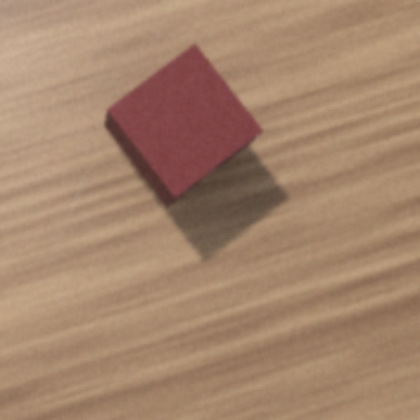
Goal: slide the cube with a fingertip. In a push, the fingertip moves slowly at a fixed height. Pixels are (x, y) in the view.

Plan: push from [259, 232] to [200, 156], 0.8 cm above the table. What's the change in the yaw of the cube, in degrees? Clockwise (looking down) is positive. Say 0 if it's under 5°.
0
